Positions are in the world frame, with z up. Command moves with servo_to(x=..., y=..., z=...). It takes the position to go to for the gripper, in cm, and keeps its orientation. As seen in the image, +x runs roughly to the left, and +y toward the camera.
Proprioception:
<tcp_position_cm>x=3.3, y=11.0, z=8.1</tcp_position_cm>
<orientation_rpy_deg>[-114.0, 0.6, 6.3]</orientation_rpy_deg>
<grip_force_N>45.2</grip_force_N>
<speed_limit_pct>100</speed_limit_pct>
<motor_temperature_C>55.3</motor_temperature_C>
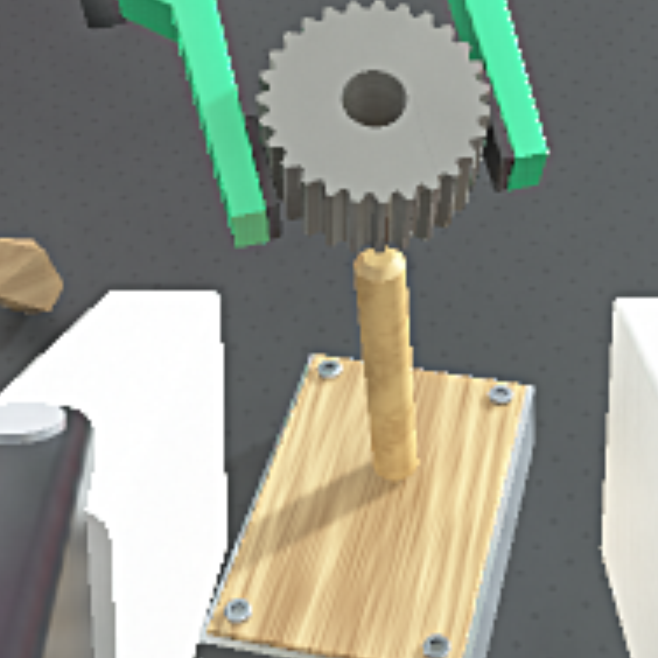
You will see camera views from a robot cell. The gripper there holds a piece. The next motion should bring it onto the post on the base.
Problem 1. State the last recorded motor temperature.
55.3 C
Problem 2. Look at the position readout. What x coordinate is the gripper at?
3.3 cm
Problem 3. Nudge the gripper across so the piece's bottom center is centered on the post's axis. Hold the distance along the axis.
servo_to(x=3.3, y=11.0, z=8.1)
